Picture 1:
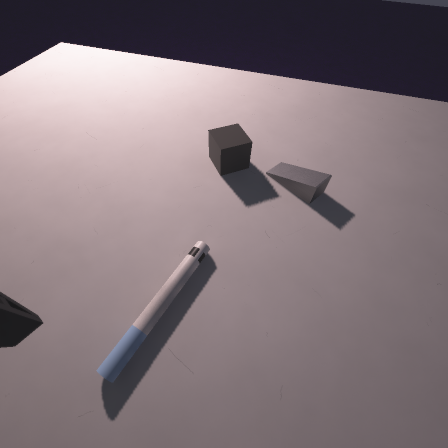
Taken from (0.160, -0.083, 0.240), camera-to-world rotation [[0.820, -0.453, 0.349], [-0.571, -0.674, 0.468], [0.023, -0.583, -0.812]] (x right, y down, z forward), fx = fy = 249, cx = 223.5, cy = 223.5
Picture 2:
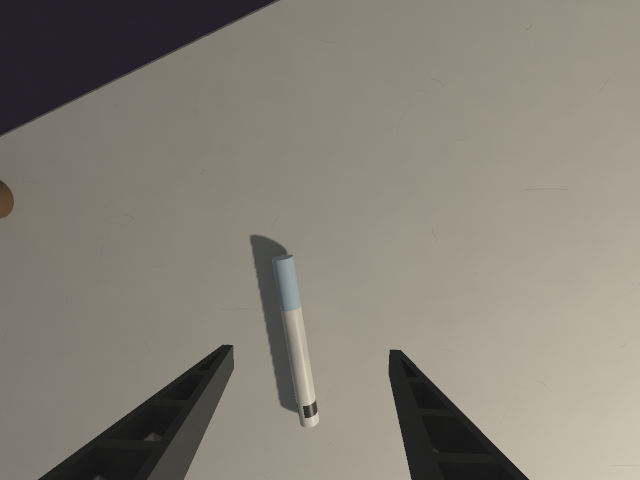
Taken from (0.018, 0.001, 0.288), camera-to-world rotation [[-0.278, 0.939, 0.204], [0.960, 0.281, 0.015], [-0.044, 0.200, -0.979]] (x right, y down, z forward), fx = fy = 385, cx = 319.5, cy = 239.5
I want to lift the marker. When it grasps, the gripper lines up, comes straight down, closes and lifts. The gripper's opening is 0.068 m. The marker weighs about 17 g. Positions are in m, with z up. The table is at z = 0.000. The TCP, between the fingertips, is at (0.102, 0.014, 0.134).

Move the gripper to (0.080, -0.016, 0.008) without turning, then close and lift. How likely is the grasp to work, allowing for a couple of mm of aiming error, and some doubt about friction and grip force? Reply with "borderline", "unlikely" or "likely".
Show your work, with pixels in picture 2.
Open fingertips: (247, 235) and (338, 237)
Their height above the table: 0.008 m
Way in: clear.
Between the pads: nothing. They close 0.010 m to the side of it.
Answer: unlikely

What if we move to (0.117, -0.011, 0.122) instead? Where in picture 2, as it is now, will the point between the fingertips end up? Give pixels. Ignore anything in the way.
(253, 357)

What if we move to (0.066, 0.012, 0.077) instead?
(332, 249)
